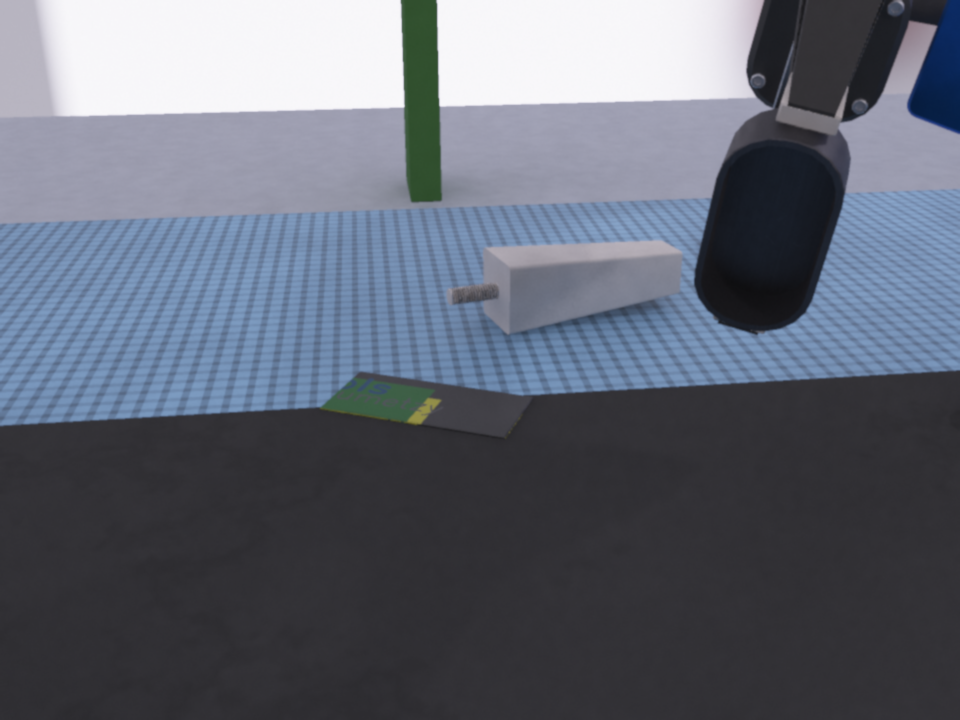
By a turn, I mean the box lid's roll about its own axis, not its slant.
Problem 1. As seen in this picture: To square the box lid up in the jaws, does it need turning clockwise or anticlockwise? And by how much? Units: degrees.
Clockwise, 2.6°
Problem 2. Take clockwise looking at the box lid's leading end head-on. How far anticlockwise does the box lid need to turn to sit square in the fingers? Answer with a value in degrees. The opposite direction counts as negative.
-2.6
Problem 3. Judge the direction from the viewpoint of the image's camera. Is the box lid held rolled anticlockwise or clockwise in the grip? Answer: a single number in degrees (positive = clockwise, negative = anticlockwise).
-2.6
